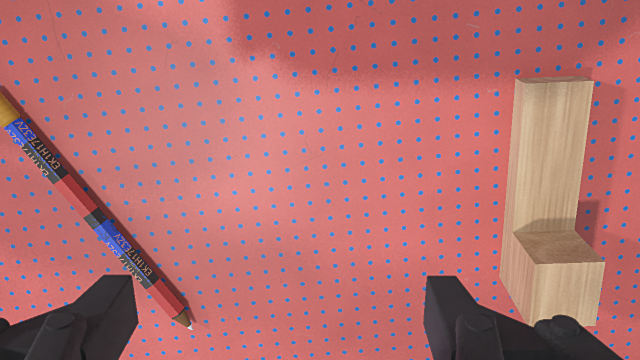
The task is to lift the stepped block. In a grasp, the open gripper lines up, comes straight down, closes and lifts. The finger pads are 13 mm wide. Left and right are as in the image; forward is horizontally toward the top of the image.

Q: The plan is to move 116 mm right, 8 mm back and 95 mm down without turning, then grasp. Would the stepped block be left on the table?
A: Yes.

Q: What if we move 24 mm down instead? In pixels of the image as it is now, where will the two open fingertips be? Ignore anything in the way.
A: (165, 248) and (409, 249)
